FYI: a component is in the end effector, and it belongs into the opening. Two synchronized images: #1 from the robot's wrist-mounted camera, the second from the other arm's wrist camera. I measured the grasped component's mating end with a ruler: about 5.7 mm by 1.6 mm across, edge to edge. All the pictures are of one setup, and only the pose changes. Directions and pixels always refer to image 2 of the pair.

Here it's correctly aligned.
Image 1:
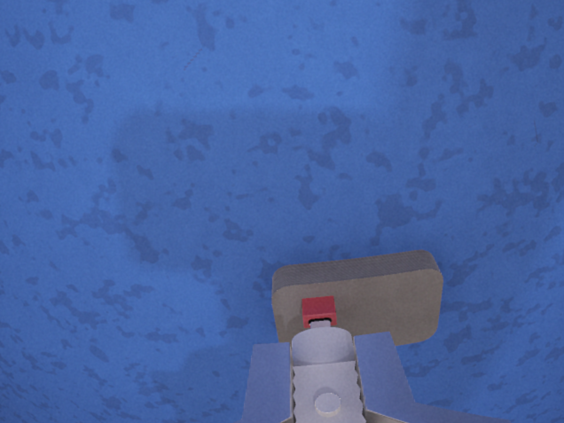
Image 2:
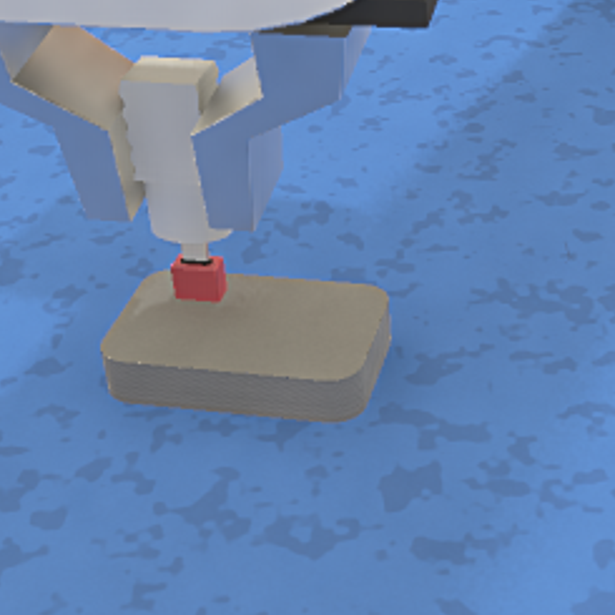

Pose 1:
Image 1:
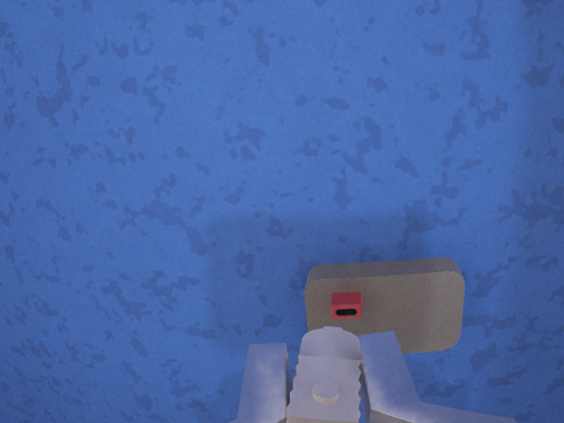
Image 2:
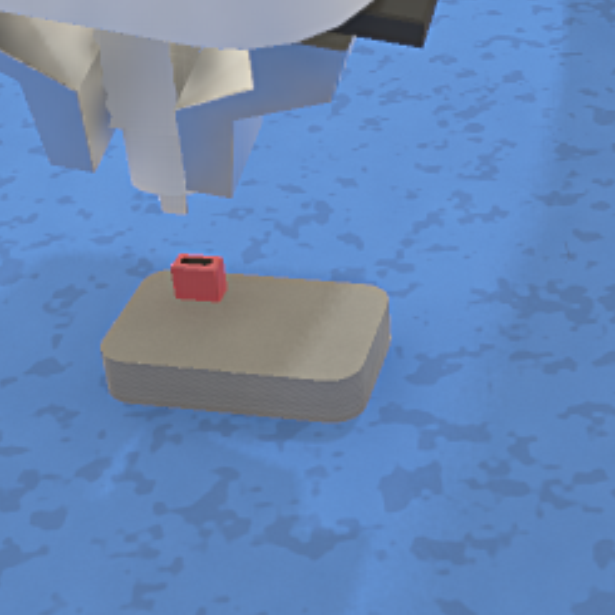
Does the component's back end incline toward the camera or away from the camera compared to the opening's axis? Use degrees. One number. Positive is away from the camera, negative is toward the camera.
0

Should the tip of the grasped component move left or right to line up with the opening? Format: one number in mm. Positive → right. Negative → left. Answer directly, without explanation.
+2.6

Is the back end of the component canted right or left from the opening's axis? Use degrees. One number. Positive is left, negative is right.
0

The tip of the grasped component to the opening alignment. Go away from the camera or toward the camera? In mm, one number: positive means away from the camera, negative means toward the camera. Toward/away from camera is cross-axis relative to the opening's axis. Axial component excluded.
-2.6

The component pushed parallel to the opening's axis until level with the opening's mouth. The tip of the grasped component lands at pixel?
(182, 256)

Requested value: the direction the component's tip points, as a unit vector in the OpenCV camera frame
[0.02, 0.82, 0.57]

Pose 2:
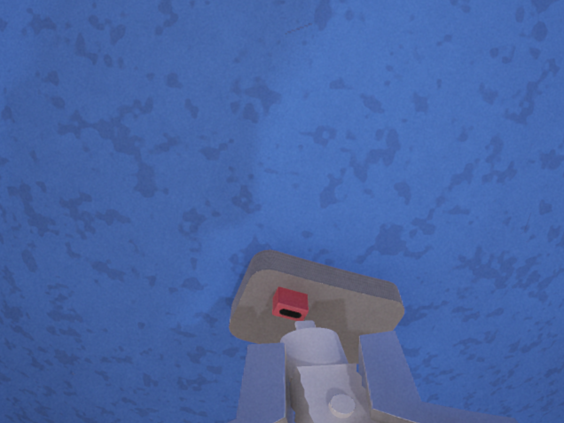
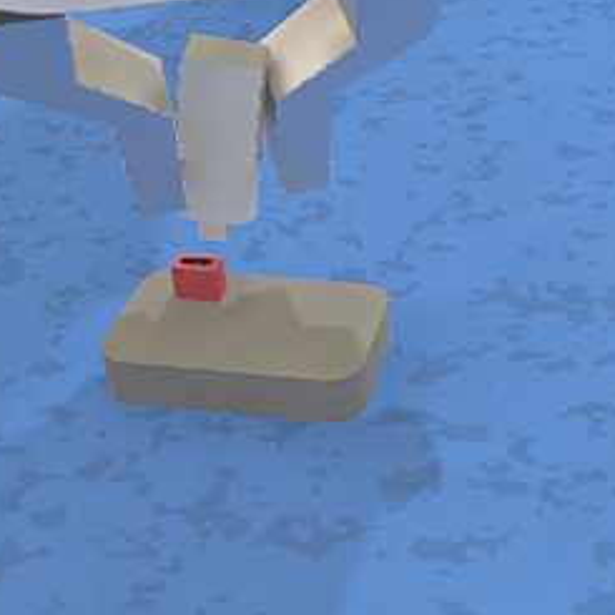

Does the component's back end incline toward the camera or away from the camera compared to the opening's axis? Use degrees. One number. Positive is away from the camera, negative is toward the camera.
-3

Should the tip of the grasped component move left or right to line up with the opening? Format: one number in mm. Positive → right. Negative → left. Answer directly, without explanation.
-3.9

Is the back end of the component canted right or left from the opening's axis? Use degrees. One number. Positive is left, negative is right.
-10

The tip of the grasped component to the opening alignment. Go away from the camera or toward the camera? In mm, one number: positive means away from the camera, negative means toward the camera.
-0.5

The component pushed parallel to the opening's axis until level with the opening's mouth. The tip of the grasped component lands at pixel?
(215, 257)

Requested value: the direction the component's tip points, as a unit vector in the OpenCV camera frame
[-0.16, 0.80, 0.58]

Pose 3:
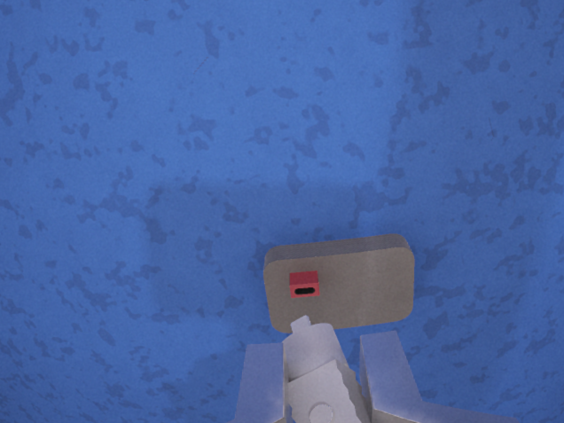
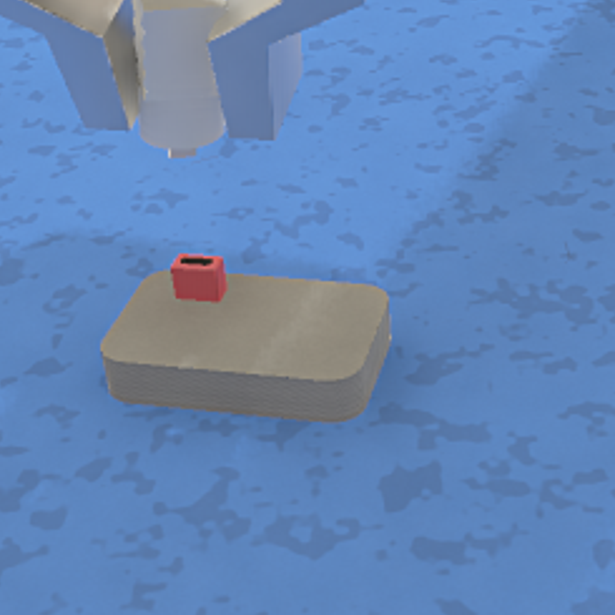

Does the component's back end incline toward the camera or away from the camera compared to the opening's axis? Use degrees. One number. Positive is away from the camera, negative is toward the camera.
-19

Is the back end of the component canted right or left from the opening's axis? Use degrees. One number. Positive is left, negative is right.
-5

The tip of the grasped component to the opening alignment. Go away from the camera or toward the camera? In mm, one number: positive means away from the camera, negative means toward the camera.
-5.3

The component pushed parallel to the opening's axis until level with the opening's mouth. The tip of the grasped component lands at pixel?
(196, 247)

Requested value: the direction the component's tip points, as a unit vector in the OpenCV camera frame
[-0.14, 0.61, 0.78]

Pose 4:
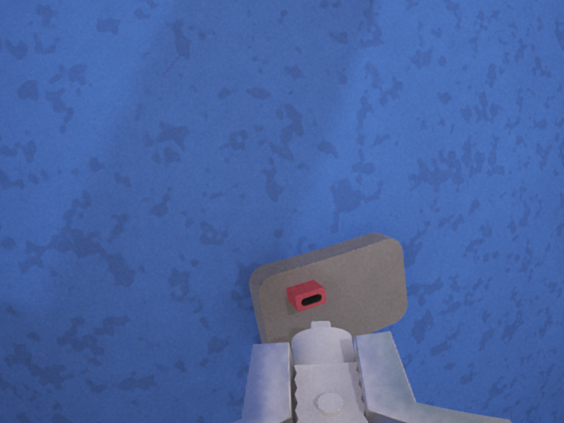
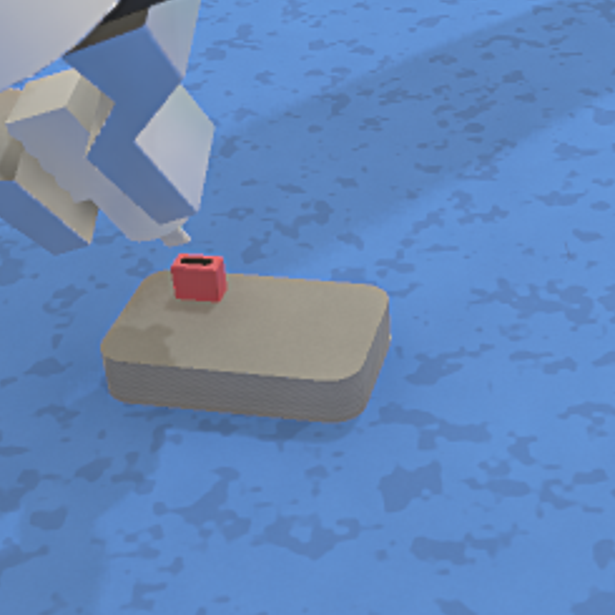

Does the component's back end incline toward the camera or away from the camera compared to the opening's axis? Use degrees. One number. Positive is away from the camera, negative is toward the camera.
-6

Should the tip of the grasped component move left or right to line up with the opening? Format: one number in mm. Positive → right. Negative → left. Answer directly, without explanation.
+2.9

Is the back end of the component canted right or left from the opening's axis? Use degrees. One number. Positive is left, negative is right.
+27

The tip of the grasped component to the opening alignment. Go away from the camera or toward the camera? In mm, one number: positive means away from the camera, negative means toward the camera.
+3.6

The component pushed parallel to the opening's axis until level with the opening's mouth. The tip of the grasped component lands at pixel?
(183, 272)

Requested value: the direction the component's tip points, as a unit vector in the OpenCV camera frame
[0.44, 0.60, 0.67]
